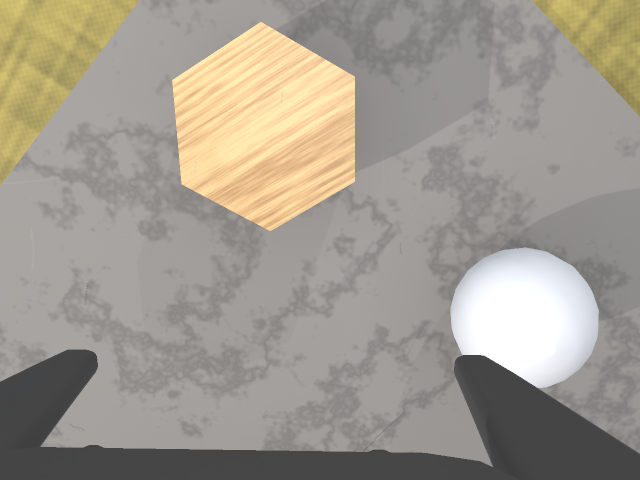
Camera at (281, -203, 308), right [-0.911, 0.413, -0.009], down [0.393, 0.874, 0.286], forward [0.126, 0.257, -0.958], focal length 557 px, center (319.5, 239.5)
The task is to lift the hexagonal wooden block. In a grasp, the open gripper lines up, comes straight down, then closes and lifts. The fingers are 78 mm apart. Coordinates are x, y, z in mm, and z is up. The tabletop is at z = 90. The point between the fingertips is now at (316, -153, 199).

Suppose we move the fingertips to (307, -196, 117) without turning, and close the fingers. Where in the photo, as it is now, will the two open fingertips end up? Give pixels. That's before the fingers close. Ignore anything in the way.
(149, 126) and (380, 129)

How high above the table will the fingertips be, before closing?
27 mm

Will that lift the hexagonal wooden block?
Yes

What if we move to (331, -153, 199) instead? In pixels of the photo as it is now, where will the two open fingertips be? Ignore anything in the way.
(40, 385) and (391, 390)

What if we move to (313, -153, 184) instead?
(130, 326) and (449, 331)

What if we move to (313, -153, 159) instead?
(161, 288) and (433, 291)
